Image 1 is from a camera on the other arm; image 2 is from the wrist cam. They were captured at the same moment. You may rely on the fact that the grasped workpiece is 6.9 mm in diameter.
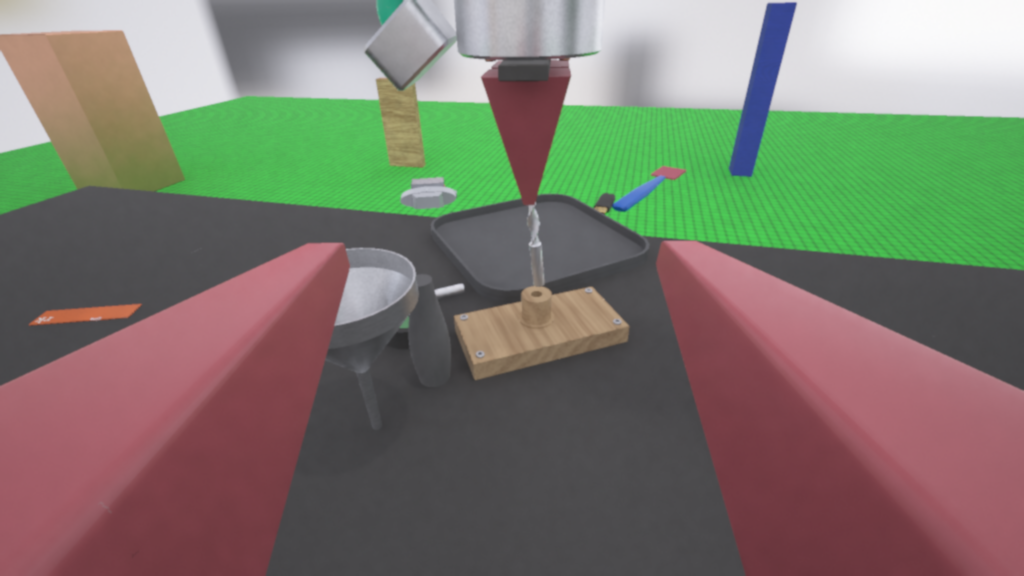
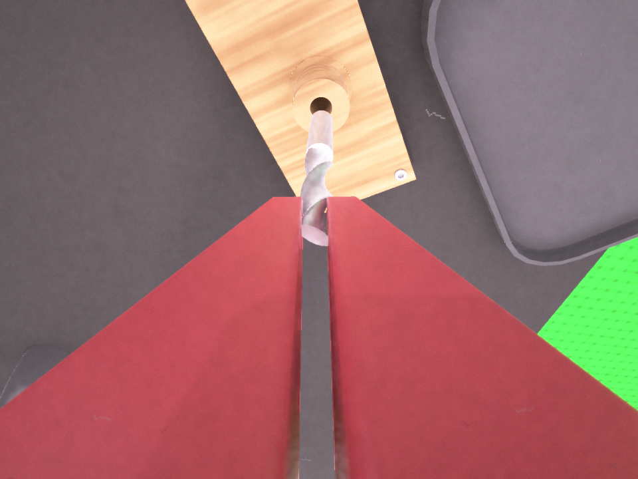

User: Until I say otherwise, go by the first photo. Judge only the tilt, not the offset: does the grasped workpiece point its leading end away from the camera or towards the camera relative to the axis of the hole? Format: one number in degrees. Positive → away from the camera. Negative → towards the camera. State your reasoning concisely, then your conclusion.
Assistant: If it were straight, the grasped workpiece would be seen about 58° from end-on
It's seen about 56° from end-on
Its back end leans 58 - 56 = 2° towards the camera, so its leading end points away from the camera
Final answer: 2
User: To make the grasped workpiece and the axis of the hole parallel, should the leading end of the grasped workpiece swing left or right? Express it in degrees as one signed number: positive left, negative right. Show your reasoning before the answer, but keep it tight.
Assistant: Leading end at [539, 284]
50 mm back along its center line: [531, 208]
If it were straight, that would be at [539, 207]
The difference has a component of 7.9 px left
At about 1.82 px/mm, that's 7.9 / 1.82 = 4.3 mm
Its back end leans asin(4.3 / 50) = 5° that way, so its leading end points right
Final answer: 5
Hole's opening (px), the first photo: [536, 294]
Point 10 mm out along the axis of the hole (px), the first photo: [536, 280]
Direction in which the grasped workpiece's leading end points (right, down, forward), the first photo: [0.11, 0.83, 0.55]
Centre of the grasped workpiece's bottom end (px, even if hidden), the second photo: [321, 120]
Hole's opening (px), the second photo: [321, 108]
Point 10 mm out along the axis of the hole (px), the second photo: [321, 120]
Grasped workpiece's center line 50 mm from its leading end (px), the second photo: [316, 197]
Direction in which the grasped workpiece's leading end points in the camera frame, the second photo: [0.01, -0.56, 0.83]
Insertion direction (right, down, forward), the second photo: [-0.02, -0.63, 0.78]
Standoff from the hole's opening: 6.8 mm
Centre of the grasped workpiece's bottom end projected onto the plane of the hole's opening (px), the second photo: [321, 112]
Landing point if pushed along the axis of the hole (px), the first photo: [538, 294]
